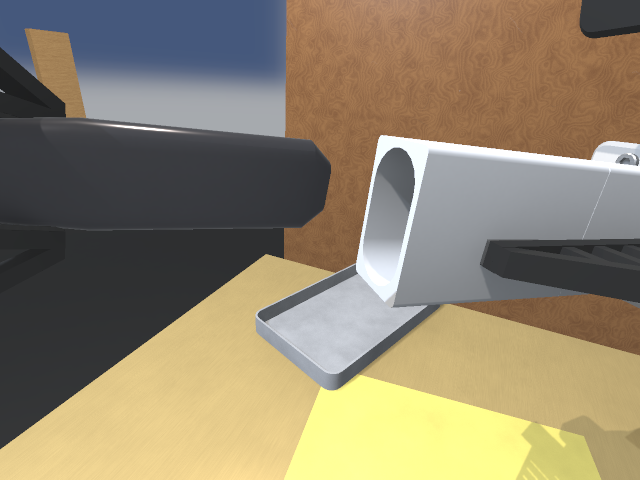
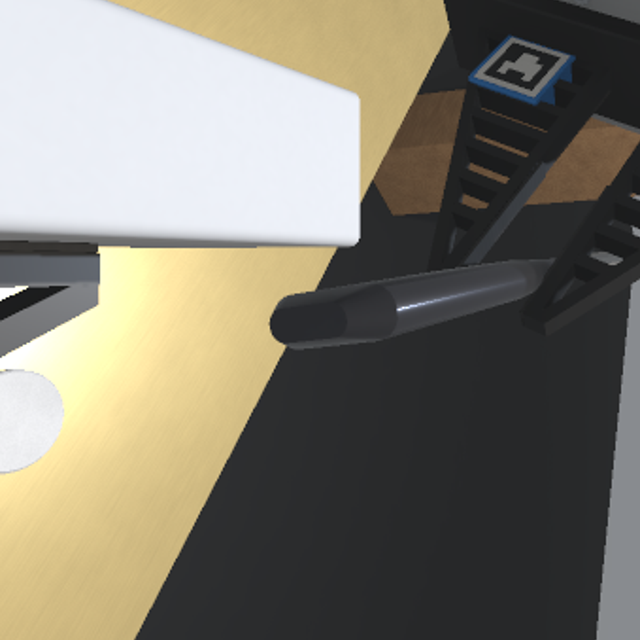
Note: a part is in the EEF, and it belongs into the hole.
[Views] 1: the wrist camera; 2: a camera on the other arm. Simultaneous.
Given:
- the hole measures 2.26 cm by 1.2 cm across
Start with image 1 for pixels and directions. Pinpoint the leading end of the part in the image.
[323, 186]
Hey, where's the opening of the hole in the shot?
[385, 219]
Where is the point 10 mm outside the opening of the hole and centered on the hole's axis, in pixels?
[327, 217]
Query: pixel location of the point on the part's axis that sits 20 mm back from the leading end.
[215, 182]
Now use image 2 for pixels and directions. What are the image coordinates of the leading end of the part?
[307, 323]
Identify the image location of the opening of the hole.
[253, 174]
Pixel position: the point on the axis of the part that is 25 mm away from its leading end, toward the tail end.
[435, 294]
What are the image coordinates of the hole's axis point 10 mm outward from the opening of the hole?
[324, 185]
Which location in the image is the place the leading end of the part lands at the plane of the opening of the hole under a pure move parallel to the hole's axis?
[265, 327]
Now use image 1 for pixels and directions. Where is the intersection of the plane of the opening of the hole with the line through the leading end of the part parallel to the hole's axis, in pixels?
[350, 188]
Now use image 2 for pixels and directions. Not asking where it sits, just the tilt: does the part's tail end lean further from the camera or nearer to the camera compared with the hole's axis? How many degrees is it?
0 degrees
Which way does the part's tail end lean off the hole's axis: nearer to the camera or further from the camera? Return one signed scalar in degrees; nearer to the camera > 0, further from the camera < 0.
0
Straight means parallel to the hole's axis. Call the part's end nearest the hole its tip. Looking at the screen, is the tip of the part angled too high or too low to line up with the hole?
Too low
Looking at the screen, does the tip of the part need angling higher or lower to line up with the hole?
Higher
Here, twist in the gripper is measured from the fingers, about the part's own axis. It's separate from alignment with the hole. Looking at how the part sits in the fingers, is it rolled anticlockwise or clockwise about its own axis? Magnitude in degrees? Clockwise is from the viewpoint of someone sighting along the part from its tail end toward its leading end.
29 degrees clockwise
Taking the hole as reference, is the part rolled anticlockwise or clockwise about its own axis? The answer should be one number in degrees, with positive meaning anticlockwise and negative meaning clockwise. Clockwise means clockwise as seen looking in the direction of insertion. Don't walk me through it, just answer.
-7
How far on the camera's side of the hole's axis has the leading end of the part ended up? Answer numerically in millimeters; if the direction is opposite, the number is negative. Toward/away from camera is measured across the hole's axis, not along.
1.9
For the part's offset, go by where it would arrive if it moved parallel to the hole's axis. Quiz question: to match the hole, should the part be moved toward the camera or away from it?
Away from it
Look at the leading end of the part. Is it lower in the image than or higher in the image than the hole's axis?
Lower
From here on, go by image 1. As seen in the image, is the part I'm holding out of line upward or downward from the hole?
upward
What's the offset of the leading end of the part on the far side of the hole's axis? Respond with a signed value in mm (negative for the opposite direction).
14.2
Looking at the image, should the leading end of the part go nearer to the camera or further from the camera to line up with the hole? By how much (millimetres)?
14.2 mm nearer
